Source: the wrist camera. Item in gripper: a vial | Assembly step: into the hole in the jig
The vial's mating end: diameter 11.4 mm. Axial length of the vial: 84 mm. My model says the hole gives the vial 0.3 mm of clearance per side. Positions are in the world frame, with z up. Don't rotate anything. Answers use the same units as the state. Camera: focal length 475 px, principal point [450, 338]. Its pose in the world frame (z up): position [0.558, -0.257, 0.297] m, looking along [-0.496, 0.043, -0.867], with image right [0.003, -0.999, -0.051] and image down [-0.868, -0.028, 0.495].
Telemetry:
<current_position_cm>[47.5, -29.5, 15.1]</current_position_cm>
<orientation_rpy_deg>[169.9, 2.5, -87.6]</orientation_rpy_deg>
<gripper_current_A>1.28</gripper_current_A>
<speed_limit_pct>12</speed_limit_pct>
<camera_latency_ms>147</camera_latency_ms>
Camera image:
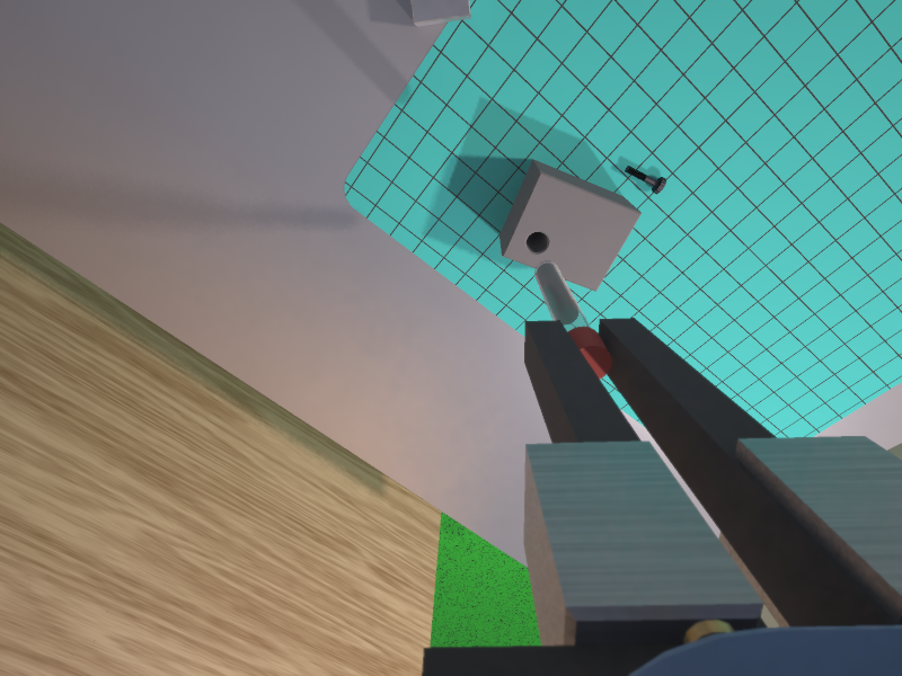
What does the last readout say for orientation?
[169.9, 2.5, -87.6]

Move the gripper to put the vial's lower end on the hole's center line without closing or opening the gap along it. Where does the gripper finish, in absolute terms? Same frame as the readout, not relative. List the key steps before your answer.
Now at [47.5, -29.5, 15.1]
Move by [-0.1, -0.1, 0.0]
x: 47.5 - 0.1 = 47.4
y: -29.5 - 0.1 = -29.6
z: 15.1 + 0.0 = 15.1
=> [47.4, -29.6, 15.1]

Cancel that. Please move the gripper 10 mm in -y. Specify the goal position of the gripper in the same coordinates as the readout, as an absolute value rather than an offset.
[47.5, -30.5, 15.1]
